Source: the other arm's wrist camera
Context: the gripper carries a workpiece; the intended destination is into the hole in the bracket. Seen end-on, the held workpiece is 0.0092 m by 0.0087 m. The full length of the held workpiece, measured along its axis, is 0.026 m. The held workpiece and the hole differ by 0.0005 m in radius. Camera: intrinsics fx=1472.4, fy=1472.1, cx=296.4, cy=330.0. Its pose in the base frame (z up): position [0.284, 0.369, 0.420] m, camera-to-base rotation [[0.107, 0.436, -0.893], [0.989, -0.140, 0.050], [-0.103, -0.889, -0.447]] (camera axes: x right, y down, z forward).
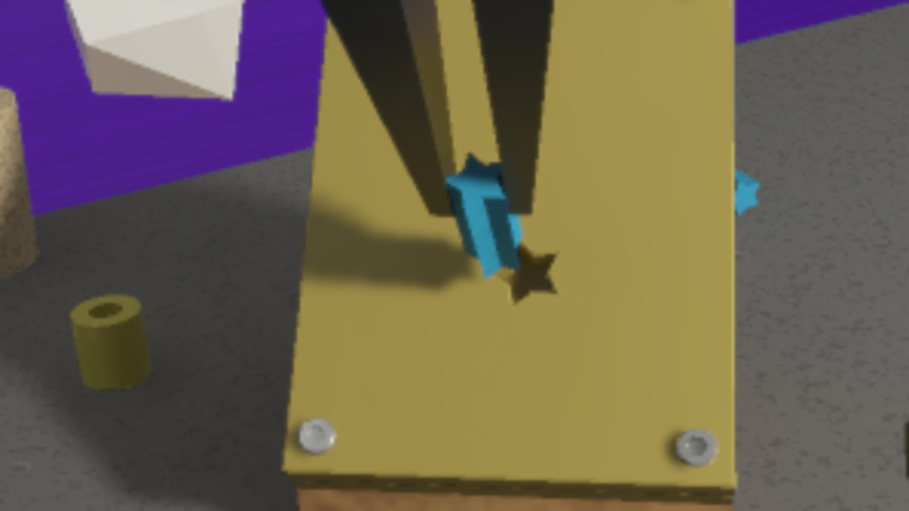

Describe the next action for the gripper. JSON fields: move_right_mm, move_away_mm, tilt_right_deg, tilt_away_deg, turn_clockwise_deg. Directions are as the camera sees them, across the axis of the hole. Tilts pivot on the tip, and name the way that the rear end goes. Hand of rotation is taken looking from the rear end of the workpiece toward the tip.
{"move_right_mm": 3.6, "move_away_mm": -1.9, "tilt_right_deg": 0, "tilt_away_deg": 0, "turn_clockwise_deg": 0}
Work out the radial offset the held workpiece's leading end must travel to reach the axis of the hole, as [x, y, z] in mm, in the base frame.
[1.9, 3.6, -0.6]
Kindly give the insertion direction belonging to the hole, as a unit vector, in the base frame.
[-0.64, 0.22, -0.73]
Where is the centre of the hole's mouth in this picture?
(525, 272)
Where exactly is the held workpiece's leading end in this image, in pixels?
(496, 252)
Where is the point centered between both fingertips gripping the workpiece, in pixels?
(483, 201)
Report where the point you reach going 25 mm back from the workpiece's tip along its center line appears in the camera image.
(478, 183)
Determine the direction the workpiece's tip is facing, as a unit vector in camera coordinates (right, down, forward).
[0.23, 0.34, 0.91]
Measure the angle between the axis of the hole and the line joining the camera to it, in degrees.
23°
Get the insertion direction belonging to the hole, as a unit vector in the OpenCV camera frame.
[0.23, 0.34, 0.91]
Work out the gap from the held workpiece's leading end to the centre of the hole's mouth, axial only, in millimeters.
6.0 mm
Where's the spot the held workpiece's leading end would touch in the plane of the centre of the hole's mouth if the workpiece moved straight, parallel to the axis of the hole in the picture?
(500, 267)
